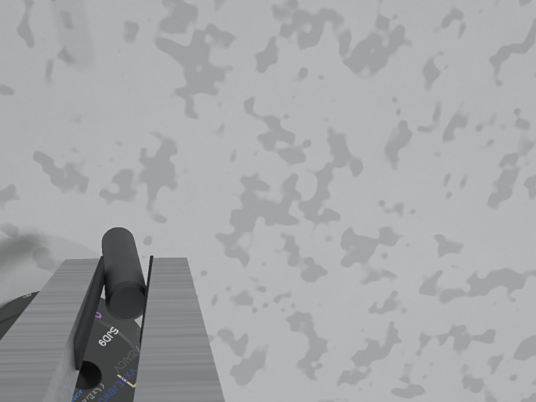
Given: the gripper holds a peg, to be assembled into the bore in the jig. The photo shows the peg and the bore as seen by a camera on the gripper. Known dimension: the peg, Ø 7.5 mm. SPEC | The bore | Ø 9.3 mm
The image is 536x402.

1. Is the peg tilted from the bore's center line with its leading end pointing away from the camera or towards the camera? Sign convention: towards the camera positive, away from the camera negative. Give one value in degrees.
-6

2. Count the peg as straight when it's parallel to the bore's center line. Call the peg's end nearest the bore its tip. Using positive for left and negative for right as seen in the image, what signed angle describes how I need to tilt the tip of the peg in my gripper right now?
-7°

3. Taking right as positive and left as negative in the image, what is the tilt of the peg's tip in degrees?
-7°

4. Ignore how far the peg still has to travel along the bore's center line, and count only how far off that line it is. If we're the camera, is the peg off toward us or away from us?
toward us

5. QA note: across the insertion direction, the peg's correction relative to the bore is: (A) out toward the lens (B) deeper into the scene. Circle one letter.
B

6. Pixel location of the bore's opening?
(83, 376)

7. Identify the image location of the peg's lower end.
(118, 241)

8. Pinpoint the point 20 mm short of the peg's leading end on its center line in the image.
(122, 271)

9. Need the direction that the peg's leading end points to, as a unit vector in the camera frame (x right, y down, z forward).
[-0.21, -0.26, 0.94]

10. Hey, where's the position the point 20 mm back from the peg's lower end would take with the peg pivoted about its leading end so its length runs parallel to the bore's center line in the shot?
(107, 278)

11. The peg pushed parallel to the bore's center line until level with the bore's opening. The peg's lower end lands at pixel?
(123, 221)
